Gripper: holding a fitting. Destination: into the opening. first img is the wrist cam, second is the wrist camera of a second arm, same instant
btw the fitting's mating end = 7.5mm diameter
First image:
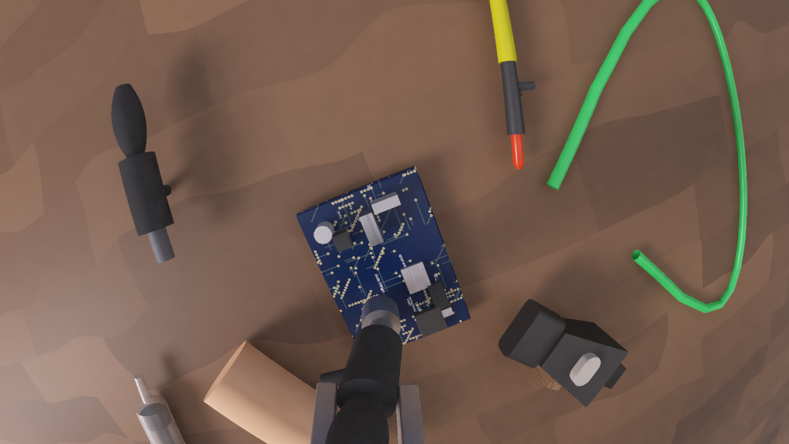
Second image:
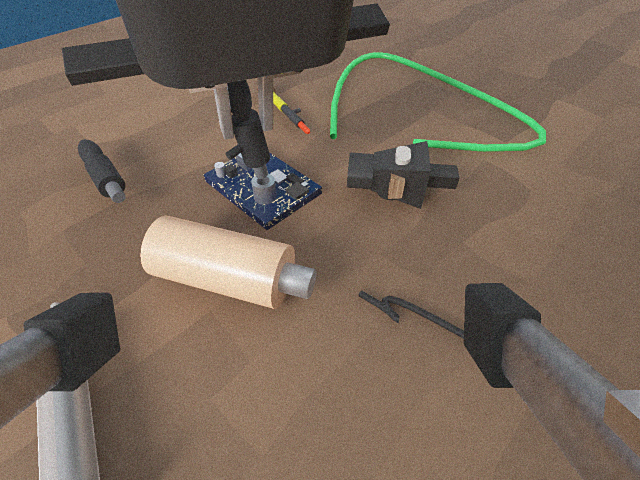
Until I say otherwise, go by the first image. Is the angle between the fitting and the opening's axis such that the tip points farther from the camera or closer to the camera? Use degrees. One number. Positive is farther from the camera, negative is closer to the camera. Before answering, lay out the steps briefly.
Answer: Tip at (382, 327)
50 mm back along its center line: (359, 432)
If it were straight, that would be at (390, 430)
The difference has a component of 1.3 px farther from the camera
At about 3.11 px/mm, that's 1.3 / 3.11 = 0.4 mm
Its tail end leans asin(0.4 / 50) = 0° that way
Final answer: 0
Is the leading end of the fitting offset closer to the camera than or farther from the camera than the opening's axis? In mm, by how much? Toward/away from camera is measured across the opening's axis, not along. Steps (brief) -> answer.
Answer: The first image: tip at (382, 327), opening at (381, 327)
The second image: tip at (262, 174), opening at (263, 180)
Let g be the gap along the axis, d the offset away from the first image's camera, and s the offset to the right in the first image
s ≈ 0.3 mm
In the first image it looks -0.1 mm out along the axis: 0.47 g + 0.88 d = -0.1
In the second image it looks 3.5 mm out along the axis: 0.77 g - 0.61 d + 0.18 s = 3.5
Solving: g = 3.1 mm, d = -1.8 mm
Final answer: 1.8 mm closer
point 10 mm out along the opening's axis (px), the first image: (382, 342)
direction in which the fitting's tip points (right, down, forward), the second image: [0.12, 0.61, 0.78]
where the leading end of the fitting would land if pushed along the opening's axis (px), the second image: (262, 178)
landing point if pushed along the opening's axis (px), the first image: (381, 322)
